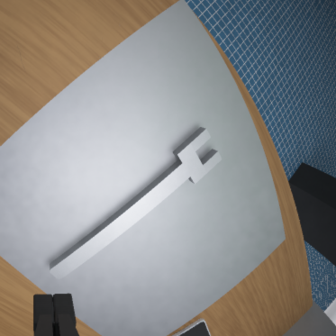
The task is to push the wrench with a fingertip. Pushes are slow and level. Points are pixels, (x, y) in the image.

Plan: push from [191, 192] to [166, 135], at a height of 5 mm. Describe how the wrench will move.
It slides, and turns counterclockwise by about 30° (seen from above).

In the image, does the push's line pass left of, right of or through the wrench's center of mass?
Right of it

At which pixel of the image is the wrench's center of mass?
[142, 204]

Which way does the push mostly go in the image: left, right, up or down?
up
